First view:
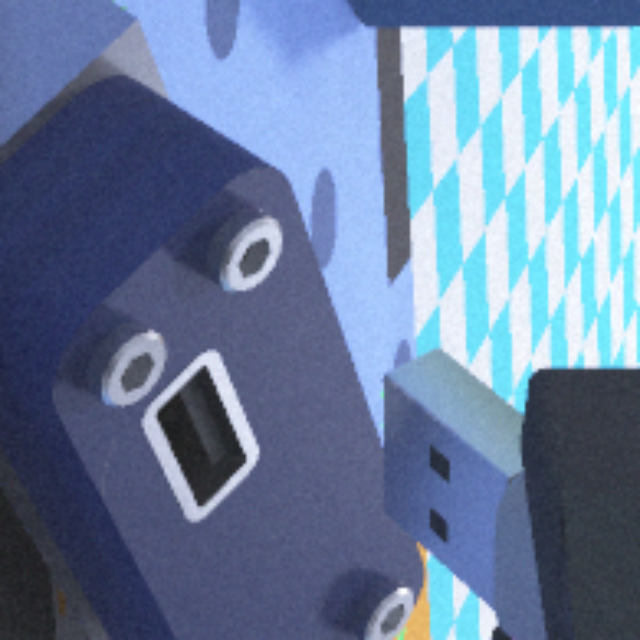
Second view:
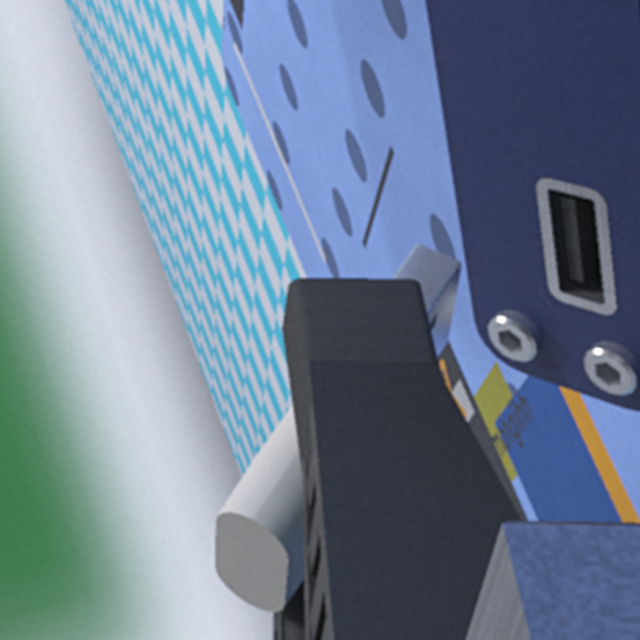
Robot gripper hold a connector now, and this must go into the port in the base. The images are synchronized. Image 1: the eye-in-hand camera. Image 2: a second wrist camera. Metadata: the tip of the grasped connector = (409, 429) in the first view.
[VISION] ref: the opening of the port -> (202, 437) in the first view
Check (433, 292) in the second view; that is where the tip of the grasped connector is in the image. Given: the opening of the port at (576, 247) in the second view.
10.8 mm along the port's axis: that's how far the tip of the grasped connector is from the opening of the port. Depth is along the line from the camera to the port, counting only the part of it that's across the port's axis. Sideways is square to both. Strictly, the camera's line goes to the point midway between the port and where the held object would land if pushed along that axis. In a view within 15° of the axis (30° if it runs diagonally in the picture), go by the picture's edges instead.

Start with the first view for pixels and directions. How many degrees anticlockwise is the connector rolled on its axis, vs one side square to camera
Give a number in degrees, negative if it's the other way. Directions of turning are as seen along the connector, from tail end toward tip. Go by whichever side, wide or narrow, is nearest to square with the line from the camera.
-33.9

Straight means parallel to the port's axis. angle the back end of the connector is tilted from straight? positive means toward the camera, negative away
+7.8°

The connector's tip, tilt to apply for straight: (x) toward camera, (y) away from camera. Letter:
x

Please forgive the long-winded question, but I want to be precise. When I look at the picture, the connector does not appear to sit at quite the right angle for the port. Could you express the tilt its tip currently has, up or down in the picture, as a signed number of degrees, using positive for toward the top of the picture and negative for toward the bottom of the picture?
+5.2°

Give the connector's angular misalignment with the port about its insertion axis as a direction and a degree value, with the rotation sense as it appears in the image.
clockwise 17.7 deg

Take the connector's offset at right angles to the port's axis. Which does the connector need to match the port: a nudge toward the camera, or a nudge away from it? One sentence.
It needs a nudge toward the camera.

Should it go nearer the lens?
Yes
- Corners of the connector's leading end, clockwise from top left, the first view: (380, 372), (438, 343), (437, 483), (382, 512)
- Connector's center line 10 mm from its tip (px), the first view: (514, 519)
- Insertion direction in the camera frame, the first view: [-0.64, -0.45, 0.61]
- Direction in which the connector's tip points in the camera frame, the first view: [-0.52, -0.47, 0.71]
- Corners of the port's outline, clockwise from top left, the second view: (547, 187), (594, 199), (605, 305), (559, 291)
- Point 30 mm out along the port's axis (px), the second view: (386, 438)
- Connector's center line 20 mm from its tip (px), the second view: (331, 442)
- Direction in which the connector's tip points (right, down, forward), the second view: [0.60, -0.62, 0.51]
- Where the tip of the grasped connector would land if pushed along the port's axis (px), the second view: (497, 230)
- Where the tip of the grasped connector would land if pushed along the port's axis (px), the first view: (287, 344)
